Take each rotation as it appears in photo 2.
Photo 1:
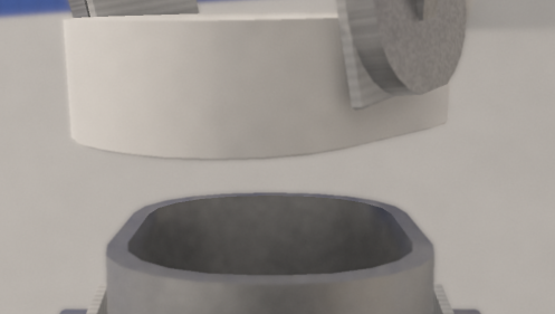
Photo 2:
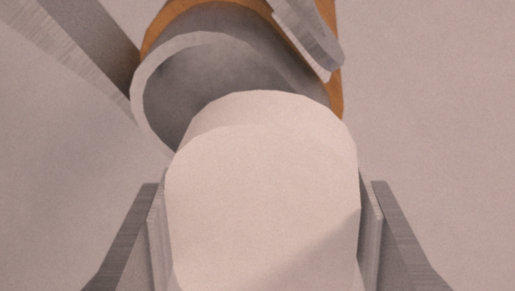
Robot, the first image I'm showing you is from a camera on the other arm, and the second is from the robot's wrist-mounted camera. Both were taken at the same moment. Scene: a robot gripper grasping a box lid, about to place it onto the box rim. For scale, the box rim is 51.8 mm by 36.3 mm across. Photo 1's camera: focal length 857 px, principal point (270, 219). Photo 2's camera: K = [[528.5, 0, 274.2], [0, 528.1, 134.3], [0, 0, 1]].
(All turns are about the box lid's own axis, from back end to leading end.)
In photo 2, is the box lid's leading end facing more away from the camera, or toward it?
Away
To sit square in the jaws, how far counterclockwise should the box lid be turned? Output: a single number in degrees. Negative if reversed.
0
